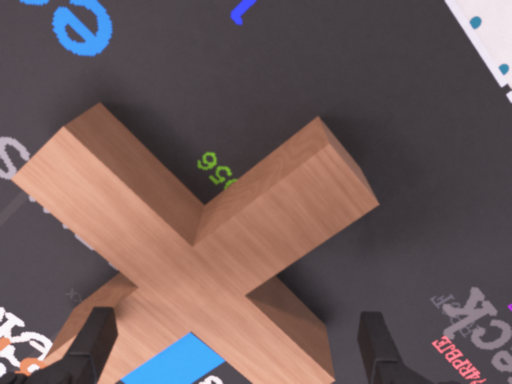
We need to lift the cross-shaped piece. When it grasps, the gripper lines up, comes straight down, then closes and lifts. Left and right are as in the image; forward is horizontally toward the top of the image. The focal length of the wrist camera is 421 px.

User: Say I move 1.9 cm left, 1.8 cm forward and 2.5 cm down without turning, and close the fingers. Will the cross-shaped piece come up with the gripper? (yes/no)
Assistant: yes

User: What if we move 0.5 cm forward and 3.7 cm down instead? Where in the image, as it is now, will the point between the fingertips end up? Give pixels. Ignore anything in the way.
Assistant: (241, 257)

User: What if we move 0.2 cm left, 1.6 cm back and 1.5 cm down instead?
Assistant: (235, 326)

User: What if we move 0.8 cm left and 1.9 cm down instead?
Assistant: (219, 290)
